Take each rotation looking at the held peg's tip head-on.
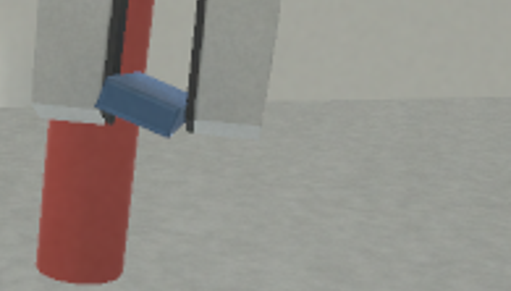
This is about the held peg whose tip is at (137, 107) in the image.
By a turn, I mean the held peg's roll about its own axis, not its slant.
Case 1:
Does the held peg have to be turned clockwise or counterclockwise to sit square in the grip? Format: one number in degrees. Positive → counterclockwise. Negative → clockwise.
+18
